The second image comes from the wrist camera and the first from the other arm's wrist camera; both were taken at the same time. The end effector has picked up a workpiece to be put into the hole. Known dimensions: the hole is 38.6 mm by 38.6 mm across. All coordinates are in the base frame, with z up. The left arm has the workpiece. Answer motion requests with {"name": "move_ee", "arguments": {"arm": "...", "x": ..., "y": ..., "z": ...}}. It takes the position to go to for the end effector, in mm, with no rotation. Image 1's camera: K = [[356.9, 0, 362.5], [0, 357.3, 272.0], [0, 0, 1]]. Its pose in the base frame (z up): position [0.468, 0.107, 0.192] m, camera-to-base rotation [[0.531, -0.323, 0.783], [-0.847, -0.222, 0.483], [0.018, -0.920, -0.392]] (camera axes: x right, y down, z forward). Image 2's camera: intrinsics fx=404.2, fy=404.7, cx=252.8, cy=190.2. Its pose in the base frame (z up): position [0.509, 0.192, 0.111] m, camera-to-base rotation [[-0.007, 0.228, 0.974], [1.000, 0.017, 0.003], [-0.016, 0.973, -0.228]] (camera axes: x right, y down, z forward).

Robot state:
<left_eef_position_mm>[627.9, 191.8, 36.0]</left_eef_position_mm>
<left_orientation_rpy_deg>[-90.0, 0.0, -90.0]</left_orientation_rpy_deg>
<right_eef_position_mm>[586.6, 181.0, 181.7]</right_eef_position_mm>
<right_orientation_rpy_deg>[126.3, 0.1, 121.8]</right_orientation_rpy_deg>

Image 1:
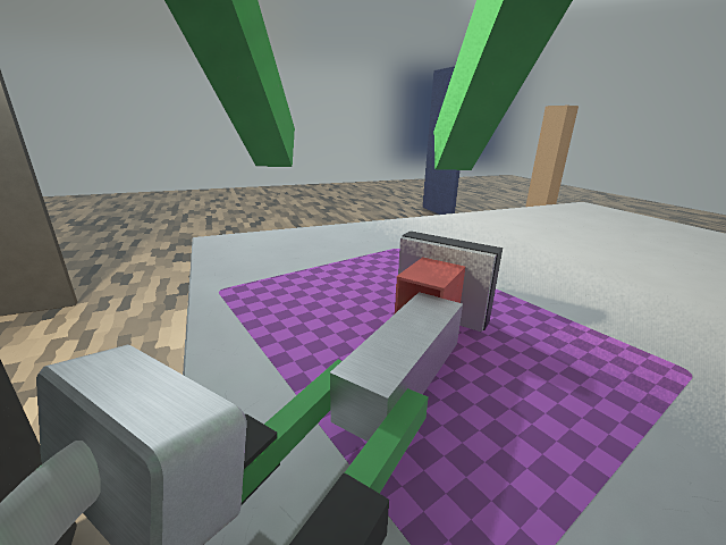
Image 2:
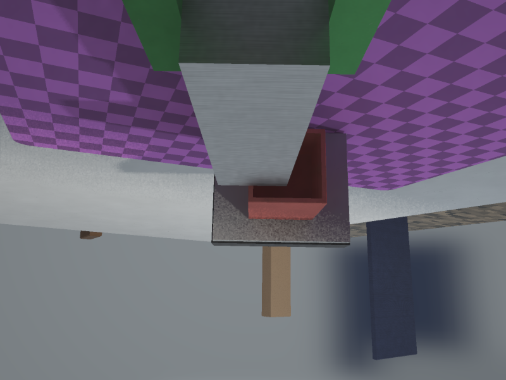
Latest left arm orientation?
[-90.0, 0.0, -90.0]
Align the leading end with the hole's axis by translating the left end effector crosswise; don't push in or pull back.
{"name": "move_ee", "arguments": {"arm": "left", "x": 627.9, "y": 211.6, "z": 42.6}}
